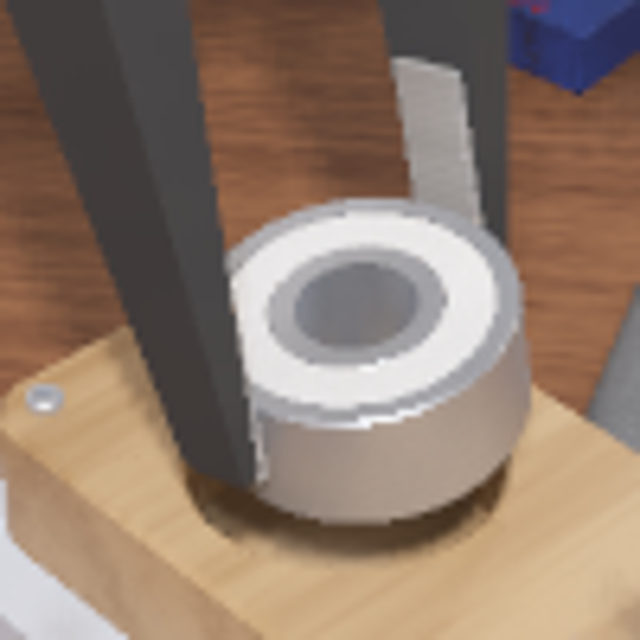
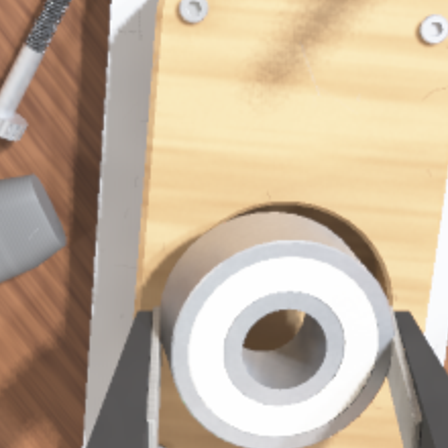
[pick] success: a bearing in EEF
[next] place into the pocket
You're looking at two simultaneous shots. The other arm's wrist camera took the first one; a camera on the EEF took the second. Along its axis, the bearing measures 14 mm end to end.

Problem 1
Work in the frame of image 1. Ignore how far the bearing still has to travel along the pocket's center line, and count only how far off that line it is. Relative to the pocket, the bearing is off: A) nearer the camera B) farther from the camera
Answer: B
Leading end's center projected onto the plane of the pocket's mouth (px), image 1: [370, 445]
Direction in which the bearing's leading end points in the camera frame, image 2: [-0.15, -0.31, 0.94]
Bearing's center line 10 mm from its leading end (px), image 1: [360, 333]
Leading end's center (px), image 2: [264, 314]
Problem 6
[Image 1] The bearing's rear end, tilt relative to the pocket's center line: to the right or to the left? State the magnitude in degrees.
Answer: Left, 7 deg
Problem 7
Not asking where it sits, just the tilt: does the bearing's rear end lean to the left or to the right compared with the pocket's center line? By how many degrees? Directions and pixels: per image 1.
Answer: Left, 7 deg
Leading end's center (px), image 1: [371, 404]
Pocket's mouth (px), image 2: [282, 307]
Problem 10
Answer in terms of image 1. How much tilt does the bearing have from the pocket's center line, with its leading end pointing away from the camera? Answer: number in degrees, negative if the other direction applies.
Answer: +5
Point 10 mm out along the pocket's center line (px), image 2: [287, 329]
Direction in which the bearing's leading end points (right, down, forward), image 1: [0.16, 0.75, 0.64]
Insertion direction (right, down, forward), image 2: [0.00, -0.28, 0.96]
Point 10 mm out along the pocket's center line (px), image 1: [345, 380]
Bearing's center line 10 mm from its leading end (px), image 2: [278, 339]
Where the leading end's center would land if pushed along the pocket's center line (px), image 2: [263, 302]
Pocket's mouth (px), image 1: [344, 455]
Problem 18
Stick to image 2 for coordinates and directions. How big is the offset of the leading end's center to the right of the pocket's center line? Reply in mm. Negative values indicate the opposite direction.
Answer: -2.9
